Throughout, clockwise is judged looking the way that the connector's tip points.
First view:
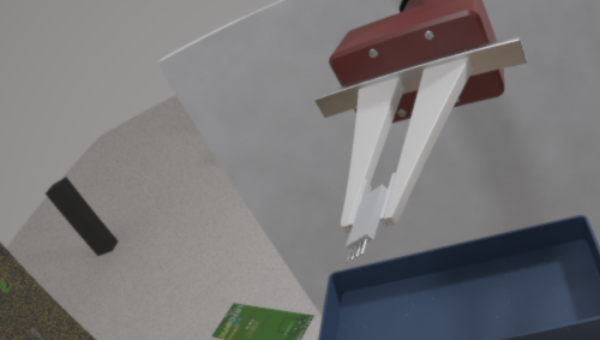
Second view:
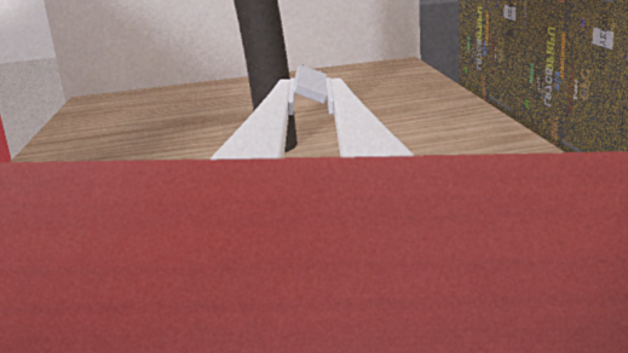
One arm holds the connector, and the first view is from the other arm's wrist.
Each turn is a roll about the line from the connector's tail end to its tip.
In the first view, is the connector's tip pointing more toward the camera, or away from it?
toward

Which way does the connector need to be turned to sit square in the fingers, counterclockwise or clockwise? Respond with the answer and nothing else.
counterclockwise
